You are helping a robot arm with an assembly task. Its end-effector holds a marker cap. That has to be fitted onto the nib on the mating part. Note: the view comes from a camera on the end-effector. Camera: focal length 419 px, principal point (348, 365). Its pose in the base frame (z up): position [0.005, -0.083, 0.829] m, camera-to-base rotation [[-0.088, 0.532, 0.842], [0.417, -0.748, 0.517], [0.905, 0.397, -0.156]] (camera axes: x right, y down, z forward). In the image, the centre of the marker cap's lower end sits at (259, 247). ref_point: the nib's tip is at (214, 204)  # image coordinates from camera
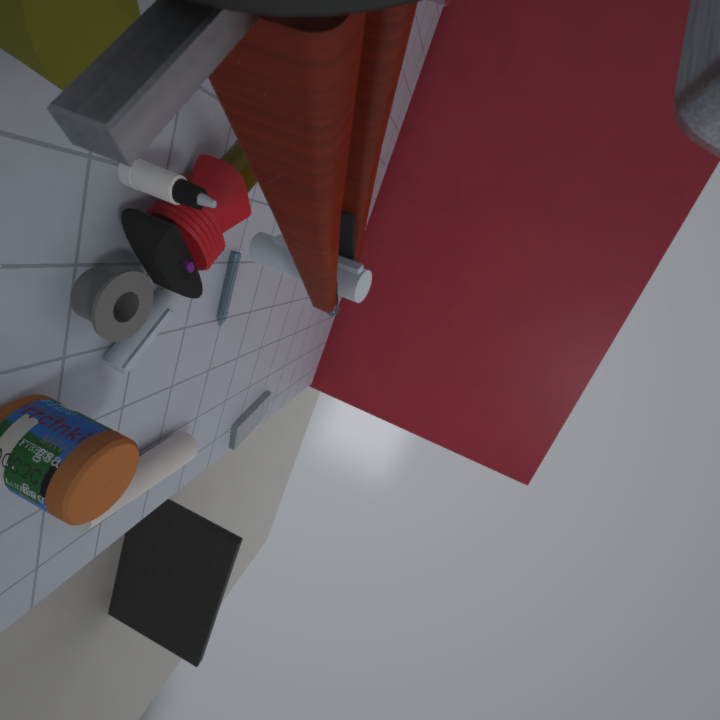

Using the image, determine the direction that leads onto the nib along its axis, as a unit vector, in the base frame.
[0.00, 0.00, -1.00]
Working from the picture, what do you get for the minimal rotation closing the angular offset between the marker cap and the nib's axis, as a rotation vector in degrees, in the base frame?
[-7, 9, 0]
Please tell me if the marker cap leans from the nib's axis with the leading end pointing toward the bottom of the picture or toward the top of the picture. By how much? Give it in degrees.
Down, 1°
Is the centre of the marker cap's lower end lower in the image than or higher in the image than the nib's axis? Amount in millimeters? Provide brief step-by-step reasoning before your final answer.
Leading end at (259, 247), nib at (214, 204)
Gap along the axis ≈ 27.2 mm
Pushed straight on, it lands at (208, 226)
Its miss has a component of 22.9 px toward the bottom of the picture
Scale that way ≈ 2.18 px/mm
Offset = 22.9 / 2.18 = 10.5 mm
=> Lower, 10.5 mm
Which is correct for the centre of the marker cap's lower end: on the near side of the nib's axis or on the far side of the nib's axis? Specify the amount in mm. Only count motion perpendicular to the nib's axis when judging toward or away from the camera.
Far side, 0.9 mm
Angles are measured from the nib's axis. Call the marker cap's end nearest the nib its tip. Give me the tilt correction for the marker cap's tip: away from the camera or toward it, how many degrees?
Toward the camera, 12°
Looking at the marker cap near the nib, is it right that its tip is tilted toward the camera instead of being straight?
No
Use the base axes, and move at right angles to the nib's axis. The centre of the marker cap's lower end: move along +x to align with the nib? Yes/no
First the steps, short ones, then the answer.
Move toward the bottom of the picture ≈ -10.5 mm, along [0.69, -0.73, 0.00]
Move to the far side ≈ -0.9 mm, along [0.73, 0.69, 0.00]
x: -10.5 × 0.69 + -0.9 × 0.73 = -7.9 mm
=> No
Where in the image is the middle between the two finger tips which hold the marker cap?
(336, 285)
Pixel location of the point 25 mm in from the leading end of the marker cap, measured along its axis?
(302, 263)
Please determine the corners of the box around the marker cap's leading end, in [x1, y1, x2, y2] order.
[248, 231, 268, 261]
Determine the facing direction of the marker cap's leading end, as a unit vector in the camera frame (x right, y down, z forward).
[-0.85, -0.39, 0.35]
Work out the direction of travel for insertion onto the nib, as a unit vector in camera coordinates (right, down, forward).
[-0.90, -0.40, 0.16]
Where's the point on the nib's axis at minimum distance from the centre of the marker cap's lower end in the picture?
(265, 224)
